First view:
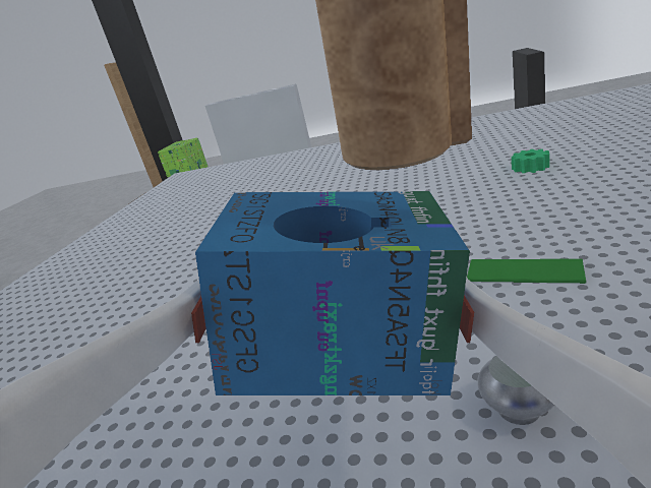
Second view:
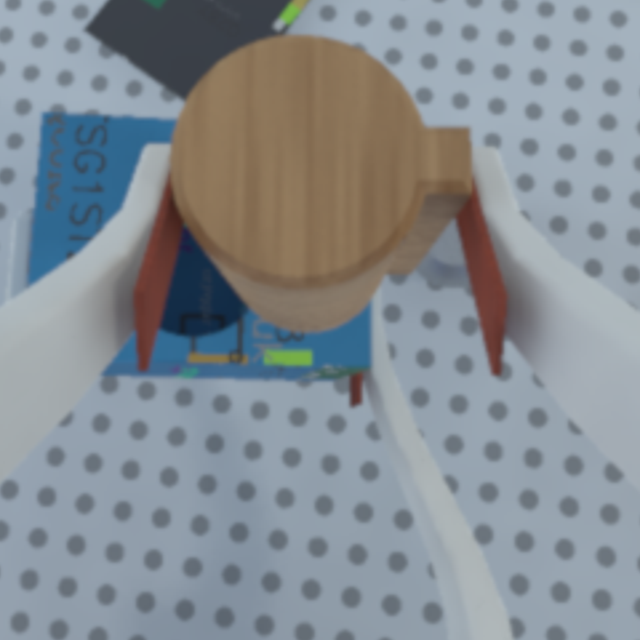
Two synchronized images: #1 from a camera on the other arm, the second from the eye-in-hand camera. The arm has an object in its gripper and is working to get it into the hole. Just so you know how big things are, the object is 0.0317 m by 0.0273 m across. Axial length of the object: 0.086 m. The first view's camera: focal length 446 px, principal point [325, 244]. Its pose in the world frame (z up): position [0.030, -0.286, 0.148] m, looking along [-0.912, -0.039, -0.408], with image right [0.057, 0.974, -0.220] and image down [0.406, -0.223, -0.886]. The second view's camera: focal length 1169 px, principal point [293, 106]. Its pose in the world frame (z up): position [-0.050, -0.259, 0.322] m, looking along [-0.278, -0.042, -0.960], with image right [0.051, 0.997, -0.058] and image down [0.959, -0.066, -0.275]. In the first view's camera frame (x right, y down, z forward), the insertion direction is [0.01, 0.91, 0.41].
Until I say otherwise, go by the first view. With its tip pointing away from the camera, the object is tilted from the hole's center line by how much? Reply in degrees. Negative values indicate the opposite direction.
4
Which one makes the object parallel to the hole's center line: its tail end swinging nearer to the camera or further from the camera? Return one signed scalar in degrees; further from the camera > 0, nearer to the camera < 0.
4
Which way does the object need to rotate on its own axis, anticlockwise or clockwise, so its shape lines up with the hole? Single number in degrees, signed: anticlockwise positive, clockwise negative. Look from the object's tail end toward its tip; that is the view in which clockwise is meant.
0
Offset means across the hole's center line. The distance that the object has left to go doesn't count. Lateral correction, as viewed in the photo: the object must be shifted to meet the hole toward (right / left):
Left
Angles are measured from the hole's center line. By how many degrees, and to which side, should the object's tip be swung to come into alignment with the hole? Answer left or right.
10 degrees, left
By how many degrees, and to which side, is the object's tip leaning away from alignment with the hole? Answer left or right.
10 degrees, right
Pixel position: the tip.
[396, 153]
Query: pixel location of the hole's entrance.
[323, 222]
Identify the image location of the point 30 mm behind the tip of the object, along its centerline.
[381, 23]
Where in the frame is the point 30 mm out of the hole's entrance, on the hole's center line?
[322, 108]
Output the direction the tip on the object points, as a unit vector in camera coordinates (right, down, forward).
[0.18, 0.88, 0.44]
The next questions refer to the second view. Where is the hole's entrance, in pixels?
[193, 263]
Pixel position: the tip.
[307, 253]
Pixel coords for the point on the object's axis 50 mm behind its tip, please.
[303, 209]
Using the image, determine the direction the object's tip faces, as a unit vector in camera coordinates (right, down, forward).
[0.02, 0.24, 0.97]
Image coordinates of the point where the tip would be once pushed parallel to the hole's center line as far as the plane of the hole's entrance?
[290, 270]
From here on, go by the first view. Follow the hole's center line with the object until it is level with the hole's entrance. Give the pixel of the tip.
[392, 223]
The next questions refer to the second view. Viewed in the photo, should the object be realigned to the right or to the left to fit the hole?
Left
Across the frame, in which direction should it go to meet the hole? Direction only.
left
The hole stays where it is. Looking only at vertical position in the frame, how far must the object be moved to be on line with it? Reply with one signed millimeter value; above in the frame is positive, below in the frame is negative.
+0.9 mm
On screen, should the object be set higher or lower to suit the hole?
higher
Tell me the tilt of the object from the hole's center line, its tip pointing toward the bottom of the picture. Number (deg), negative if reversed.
-3
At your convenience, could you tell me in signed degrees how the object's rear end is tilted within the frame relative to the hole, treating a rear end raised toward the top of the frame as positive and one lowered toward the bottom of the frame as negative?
-3°
